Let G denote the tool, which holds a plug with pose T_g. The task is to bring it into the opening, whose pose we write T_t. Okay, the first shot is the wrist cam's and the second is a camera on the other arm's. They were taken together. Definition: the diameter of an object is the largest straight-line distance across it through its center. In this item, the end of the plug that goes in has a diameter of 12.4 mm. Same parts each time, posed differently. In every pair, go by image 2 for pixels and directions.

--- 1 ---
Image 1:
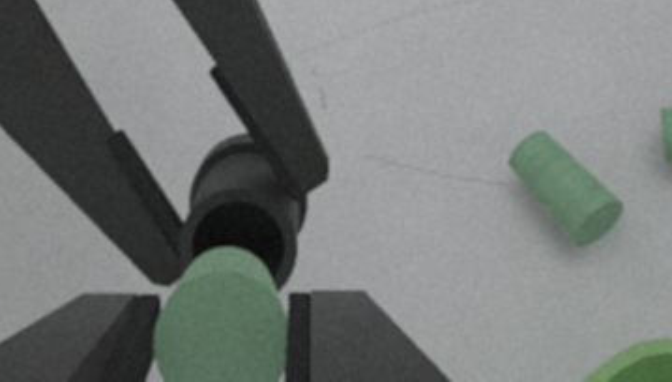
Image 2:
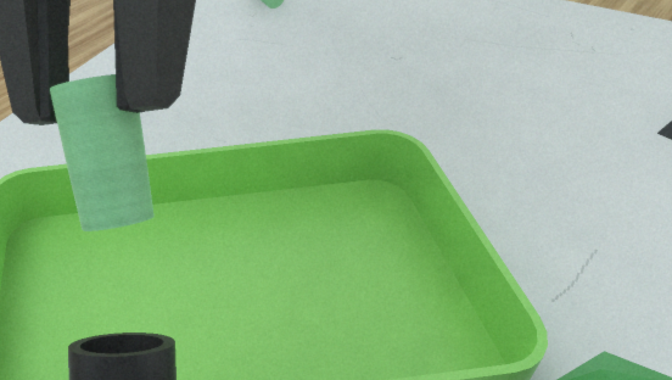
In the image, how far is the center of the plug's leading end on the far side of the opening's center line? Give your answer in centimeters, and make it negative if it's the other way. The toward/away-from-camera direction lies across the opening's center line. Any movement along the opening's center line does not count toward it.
0.0
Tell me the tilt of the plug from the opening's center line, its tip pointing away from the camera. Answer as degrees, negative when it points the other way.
5
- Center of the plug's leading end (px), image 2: (118, 222)
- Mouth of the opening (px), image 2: (122, 343)
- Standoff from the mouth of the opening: 1.9 cm

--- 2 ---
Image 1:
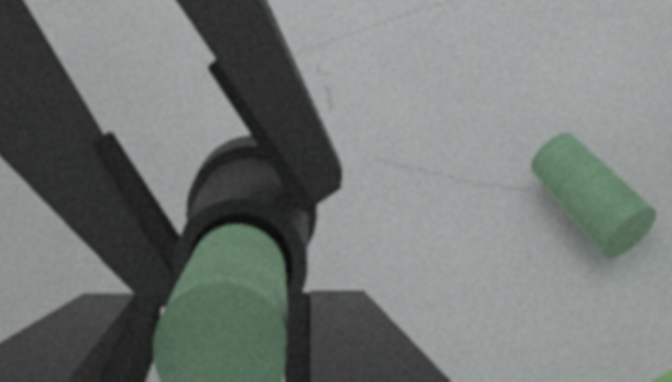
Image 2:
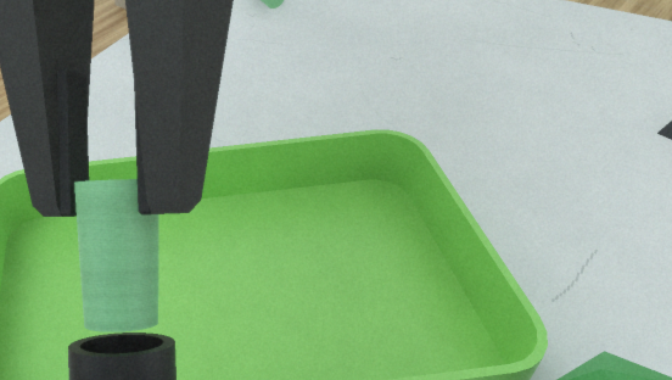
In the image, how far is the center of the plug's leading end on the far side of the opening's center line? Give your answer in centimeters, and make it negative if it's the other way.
0.0
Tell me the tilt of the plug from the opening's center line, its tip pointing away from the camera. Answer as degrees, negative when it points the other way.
0
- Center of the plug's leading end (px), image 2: (121, 324)
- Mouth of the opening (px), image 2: (122, 343)
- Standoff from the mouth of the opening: 0.3 cm

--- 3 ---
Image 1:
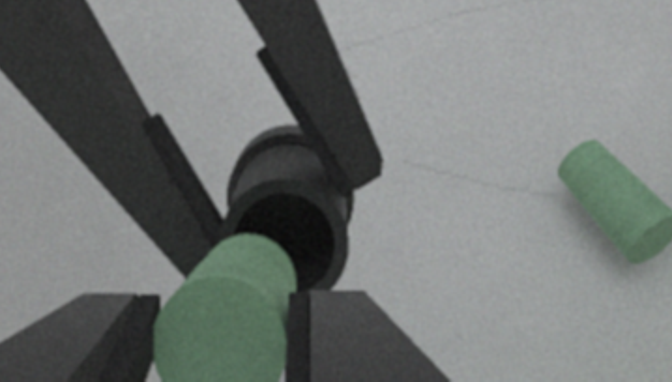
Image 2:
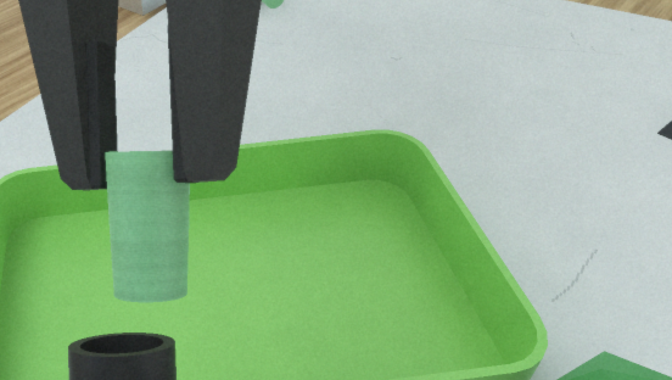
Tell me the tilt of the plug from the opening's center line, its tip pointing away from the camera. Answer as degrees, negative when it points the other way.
4
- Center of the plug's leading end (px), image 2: (150, 294)
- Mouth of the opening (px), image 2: (122, 343)
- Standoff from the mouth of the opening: 0.7 cm
